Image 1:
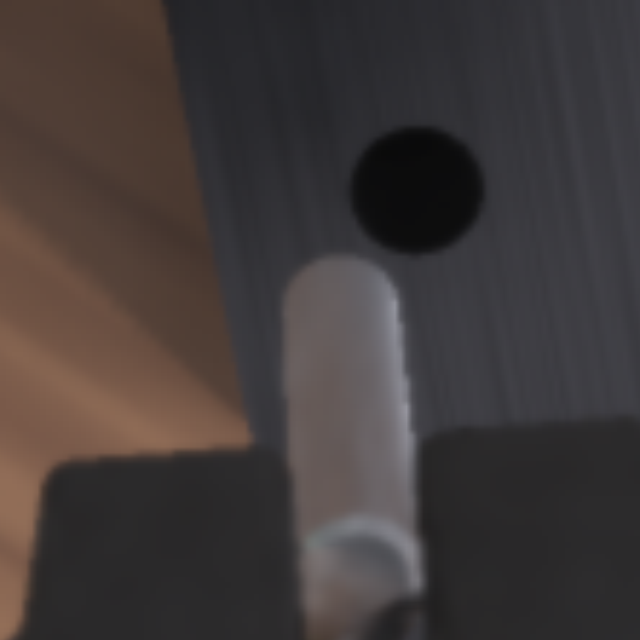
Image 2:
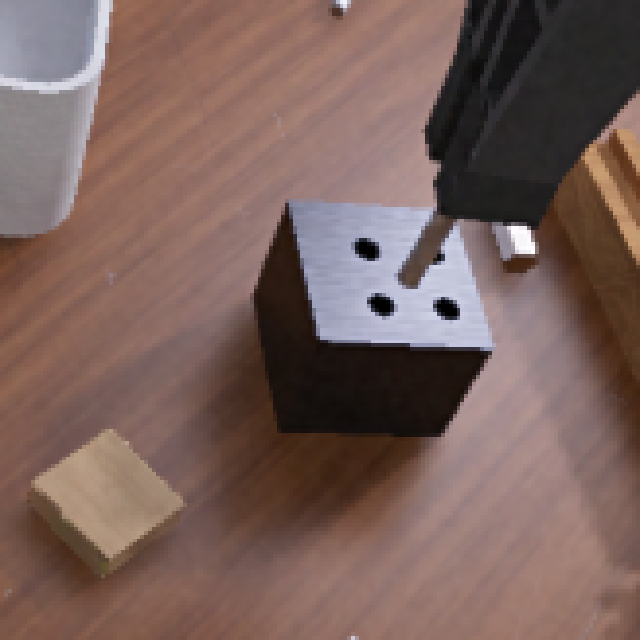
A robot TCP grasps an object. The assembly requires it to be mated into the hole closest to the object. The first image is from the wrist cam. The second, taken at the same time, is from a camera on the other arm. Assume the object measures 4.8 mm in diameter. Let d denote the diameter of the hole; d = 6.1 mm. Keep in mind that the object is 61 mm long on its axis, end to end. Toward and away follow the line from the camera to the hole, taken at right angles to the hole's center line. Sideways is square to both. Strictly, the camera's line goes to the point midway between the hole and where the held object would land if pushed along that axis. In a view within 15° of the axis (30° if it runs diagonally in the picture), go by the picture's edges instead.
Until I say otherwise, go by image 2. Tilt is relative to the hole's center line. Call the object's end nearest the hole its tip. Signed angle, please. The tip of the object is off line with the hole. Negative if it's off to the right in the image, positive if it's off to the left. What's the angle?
4°
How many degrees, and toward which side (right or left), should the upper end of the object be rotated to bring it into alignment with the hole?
4° to the left
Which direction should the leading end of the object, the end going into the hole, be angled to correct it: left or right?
right
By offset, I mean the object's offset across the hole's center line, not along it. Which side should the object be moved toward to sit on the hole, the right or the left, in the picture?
left
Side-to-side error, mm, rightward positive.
2.5 mm
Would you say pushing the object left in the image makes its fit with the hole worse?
No
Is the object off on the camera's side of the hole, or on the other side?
the camera's side
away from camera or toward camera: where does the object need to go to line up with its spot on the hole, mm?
away from camera, 3.4 mm
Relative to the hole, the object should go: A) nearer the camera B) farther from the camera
B
